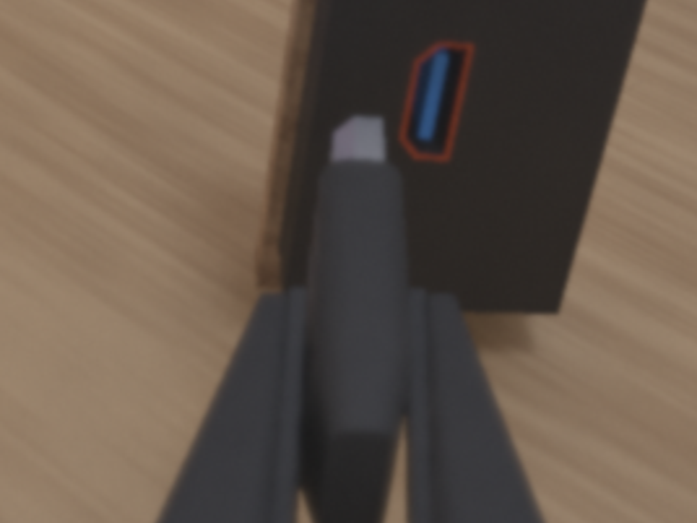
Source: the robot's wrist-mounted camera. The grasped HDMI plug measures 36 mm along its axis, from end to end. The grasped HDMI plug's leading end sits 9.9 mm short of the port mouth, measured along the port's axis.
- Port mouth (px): (434, 101)
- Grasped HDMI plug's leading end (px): (351, 172)
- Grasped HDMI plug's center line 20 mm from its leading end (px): (353, 323)
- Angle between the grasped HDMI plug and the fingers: 3 degrees
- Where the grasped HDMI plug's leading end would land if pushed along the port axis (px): (344, 111)
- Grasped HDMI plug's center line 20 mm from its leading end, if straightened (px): (370, 324)

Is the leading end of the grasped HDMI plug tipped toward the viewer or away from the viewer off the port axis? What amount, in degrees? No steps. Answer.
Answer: 1 degree away

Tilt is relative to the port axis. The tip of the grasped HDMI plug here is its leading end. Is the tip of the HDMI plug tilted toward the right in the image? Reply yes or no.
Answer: yes

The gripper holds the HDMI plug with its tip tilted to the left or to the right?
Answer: The tip is tilted to the right.
